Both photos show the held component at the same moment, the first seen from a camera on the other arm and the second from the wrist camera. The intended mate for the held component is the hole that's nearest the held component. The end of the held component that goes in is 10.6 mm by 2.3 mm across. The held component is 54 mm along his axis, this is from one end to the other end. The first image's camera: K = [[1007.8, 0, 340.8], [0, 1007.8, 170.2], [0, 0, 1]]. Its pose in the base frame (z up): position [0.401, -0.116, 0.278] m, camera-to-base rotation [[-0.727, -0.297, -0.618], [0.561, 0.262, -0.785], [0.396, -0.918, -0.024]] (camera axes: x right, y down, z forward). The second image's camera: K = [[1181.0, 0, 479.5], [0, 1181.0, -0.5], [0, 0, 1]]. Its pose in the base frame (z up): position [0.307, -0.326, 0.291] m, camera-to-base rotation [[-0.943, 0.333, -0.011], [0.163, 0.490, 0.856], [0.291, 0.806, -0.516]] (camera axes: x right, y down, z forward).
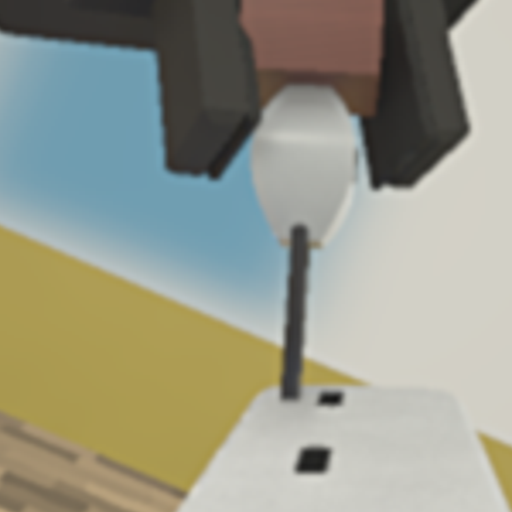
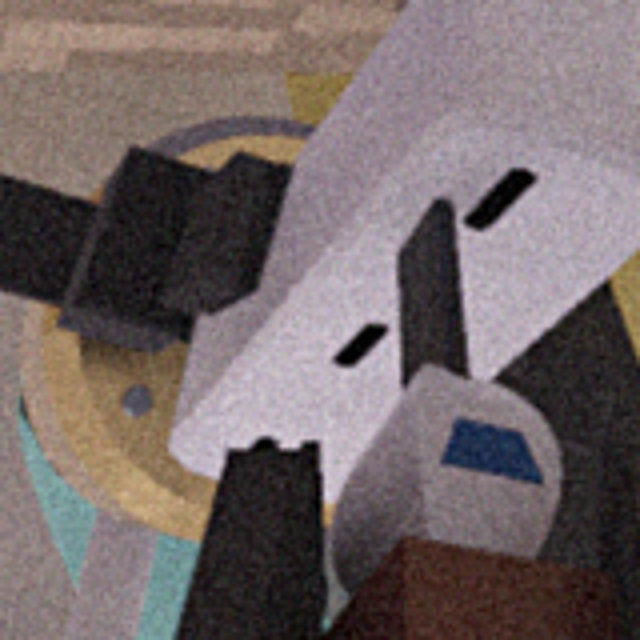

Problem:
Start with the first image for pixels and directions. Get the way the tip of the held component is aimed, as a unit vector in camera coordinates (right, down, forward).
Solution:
[-0.06, 0.98, -0.20]
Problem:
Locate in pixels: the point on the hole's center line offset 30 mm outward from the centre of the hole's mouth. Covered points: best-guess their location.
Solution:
[334, 171]
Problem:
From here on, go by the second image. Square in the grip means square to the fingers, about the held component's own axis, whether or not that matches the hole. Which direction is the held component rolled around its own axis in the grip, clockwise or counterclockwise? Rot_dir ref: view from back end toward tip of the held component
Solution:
Clockwise
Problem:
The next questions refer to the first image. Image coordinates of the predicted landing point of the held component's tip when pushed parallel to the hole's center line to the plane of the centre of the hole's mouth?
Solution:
[290, 408]
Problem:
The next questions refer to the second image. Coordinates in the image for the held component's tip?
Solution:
[424, 229]
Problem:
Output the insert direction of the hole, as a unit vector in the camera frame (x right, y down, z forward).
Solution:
[0.02, -0.69, 0.72]
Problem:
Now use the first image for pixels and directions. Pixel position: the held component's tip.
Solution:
[290, 400]
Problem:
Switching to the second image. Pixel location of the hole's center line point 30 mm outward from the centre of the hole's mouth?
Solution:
[495, 495]
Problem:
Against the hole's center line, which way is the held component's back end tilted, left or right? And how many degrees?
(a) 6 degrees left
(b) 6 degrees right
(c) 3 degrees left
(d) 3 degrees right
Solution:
b
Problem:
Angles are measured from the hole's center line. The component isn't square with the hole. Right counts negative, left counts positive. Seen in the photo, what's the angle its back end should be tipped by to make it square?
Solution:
6°
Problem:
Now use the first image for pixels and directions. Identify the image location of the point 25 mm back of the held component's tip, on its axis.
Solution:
[303, 204]
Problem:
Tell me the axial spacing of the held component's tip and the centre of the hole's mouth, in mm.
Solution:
0.9 mm
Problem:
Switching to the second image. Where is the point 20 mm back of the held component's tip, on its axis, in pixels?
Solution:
[435, 397]
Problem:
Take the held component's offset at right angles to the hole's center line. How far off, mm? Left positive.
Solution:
7.5 mm
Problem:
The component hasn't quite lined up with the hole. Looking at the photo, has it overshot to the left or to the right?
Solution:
It has overshot to the left.
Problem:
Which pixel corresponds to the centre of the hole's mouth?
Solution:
[499, 200]
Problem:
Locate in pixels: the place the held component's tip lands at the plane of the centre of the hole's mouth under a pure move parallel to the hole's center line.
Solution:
[425, 222]
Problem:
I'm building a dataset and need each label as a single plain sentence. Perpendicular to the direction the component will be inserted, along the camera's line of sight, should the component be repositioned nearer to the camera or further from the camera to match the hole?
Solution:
It should be repositioned nearer to the camera.
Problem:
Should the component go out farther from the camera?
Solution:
No
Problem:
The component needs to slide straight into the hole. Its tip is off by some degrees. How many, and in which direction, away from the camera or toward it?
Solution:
8 degrees, away from the camera.
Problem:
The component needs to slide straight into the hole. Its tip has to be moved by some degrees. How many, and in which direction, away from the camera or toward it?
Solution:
8 degrees, toward the camera.
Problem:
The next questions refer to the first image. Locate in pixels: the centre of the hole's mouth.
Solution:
[330, 398]
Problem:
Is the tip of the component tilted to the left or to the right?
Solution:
The tip is tilted to the left.
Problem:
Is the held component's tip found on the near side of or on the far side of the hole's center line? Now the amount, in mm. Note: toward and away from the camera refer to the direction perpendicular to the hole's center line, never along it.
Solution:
Near side, 6.9 mm
